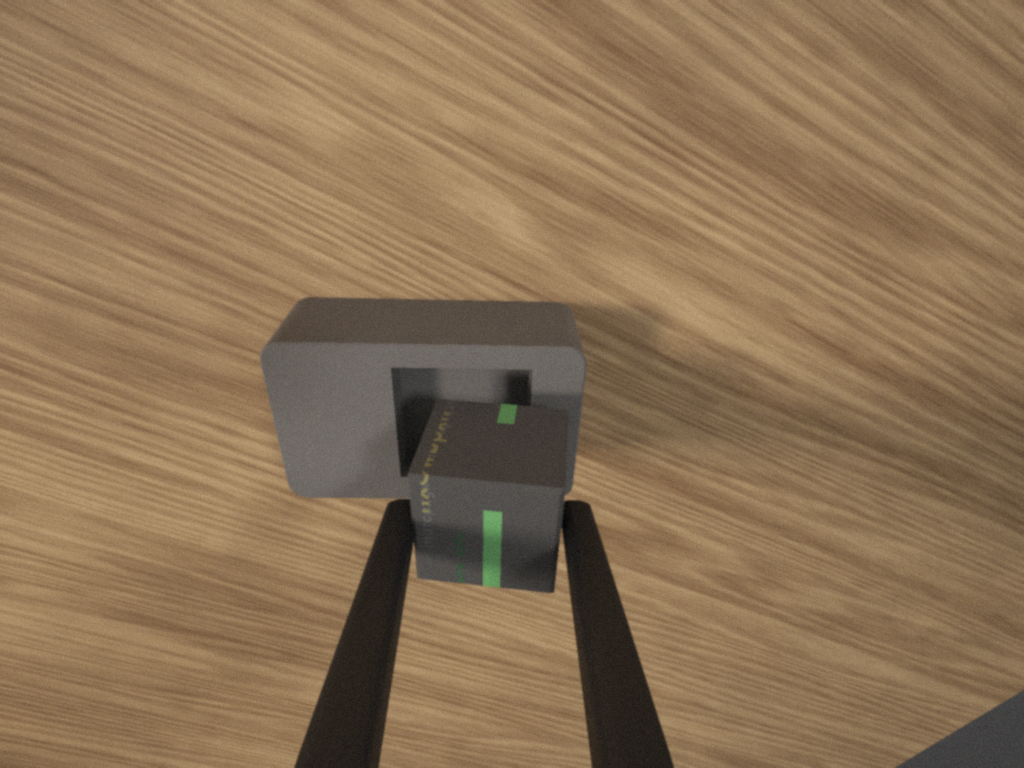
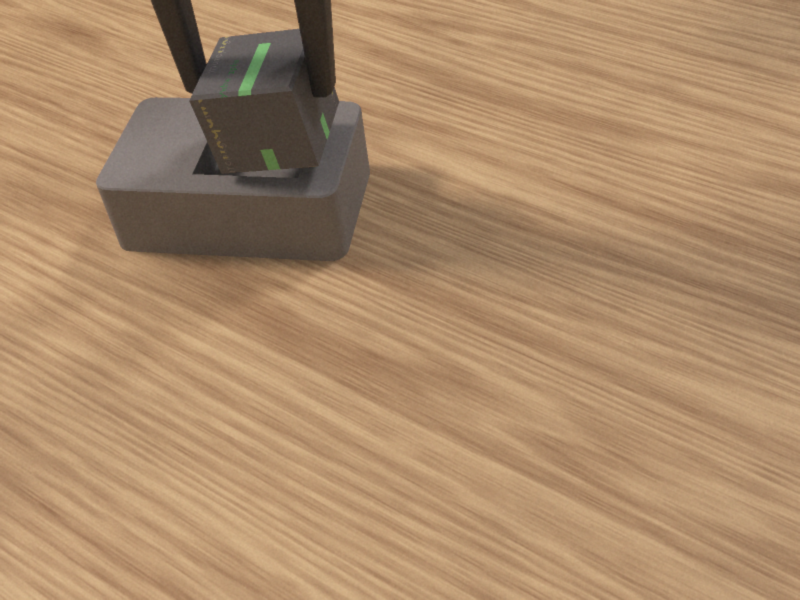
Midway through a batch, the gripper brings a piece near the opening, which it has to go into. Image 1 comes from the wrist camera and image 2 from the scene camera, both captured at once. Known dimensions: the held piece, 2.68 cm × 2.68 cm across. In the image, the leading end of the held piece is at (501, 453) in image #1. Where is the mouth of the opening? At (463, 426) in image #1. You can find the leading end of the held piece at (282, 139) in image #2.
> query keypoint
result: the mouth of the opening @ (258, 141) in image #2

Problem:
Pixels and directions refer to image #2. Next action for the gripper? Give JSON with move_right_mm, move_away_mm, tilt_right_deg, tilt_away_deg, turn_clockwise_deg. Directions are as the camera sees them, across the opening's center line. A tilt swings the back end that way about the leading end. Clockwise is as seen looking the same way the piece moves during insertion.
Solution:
{"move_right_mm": -6.4, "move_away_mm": 6.9, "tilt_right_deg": 7, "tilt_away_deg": -2, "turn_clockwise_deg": 0}

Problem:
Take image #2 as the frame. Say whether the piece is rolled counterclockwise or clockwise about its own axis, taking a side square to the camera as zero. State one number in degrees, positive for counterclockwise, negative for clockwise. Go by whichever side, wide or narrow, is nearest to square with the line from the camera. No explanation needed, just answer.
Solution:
-26
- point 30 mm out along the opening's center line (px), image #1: (454, 527)
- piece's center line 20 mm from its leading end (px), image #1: (488, 520)
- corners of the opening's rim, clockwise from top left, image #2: (222, 108), (321, 111), (298, 178), (192, 174)
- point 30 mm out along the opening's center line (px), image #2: (236, 46)
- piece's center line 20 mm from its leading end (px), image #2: (258, 76)
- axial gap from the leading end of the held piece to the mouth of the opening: 4.2 mm
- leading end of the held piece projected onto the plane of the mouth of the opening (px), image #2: (285, 151)
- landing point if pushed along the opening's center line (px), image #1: (501, 441)
